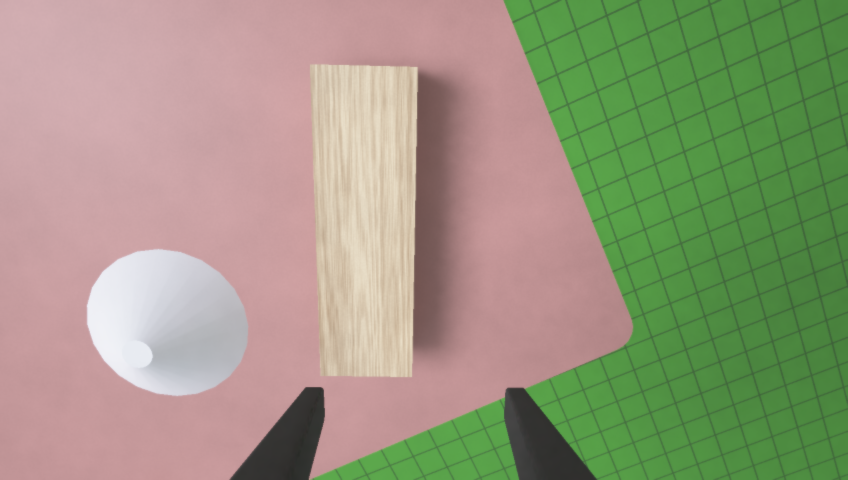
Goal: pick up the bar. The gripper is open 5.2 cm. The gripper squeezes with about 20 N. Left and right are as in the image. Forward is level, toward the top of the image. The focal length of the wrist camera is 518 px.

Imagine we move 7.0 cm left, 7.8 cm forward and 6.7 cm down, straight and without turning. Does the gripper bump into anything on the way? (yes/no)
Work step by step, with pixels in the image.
Path of the gripper's tip: [414, 402] to [224, 116]
Height above the table: 11.1 cm to 4.4 cm
Nothing is in the way.
Answer: no
